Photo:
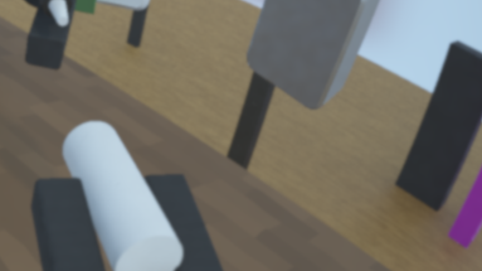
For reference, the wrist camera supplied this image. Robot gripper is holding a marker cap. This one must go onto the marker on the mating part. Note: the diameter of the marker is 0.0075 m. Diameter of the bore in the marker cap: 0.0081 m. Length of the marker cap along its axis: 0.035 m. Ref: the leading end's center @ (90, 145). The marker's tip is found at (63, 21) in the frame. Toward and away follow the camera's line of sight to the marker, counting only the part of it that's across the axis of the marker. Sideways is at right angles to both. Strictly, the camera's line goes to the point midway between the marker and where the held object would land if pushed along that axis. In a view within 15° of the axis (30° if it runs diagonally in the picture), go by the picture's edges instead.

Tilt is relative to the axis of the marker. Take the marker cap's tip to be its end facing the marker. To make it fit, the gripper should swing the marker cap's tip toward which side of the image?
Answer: Right
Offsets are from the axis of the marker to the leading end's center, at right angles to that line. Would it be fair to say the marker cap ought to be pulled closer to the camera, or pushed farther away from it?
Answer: pulled
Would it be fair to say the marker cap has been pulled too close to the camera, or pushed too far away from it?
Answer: pushed
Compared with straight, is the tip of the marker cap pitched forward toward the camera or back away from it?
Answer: The tip is pitched back away from the camera.
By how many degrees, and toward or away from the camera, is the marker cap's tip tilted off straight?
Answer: 9 degrees, away from the camera.
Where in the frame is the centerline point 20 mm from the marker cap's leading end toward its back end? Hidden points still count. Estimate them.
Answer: (121, 206)
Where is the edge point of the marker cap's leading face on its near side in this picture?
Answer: (82, 123)
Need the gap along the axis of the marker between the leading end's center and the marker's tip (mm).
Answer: 22.1
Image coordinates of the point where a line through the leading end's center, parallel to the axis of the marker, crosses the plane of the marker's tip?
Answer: (69, 77)
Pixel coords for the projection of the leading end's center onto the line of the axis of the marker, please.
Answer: (85, 86)
